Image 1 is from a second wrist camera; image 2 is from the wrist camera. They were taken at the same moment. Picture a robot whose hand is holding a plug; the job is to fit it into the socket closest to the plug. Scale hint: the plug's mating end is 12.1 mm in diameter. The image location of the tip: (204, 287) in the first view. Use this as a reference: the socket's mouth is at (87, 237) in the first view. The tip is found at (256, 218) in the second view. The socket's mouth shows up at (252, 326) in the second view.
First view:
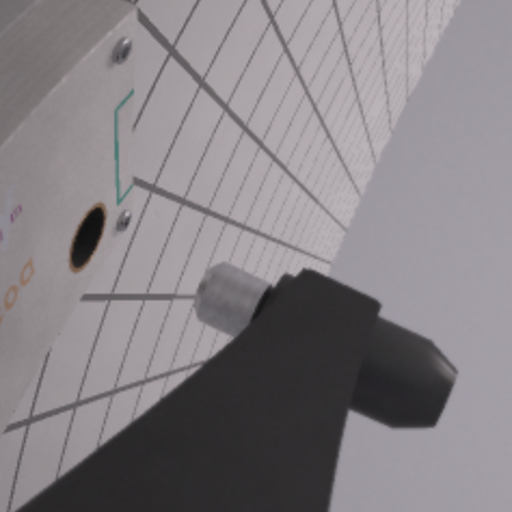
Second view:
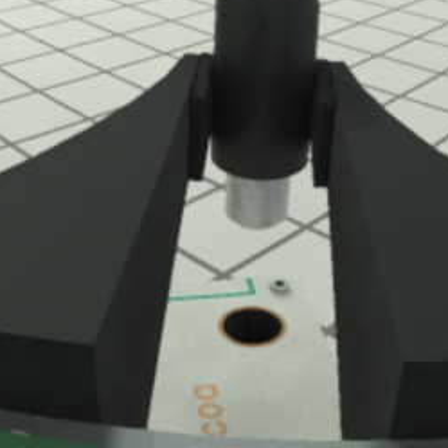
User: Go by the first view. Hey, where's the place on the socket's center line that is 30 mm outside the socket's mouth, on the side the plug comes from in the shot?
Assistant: (217, 296)
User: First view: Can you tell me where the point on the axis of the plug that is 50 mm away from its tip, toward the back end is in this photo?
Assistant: (438, 395)
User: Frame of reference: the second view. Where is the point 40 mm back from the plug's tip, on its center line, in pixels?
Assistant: (266, 25)
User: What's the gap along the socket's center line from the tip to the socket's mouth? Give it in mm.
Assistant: 27 mm
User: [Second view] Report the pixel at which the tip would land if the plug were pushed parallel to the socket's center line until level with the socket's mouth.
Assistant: (252, 323)
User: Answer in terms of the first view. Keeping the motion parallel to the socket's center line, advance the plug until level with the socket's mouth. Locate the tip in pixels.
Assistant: (90, 235)
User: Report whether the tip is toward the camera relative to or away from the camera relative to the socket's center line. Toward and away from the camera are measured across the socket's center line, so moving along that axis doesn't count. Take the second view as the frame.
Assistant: Away
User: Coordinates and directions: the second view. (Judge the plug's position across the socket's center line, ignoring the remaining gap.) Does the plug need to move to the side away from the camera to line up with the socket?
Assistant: No
